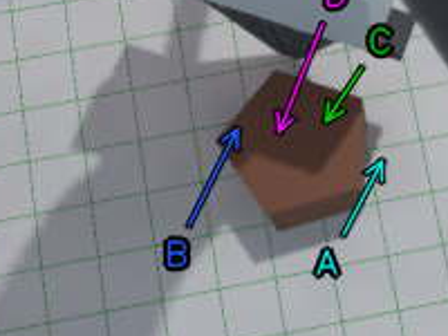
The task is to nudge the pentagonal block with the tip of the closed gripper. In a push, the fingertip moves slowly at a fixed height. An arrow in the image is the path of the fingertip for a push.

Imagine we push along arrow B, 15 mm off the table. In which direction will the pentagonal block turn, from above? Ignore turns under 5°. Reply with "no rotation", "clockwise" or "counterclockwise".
clockwise

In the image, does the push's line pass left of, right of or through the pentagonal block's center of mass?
Left of it

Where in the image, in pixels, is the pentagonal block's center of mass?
(300, 152)
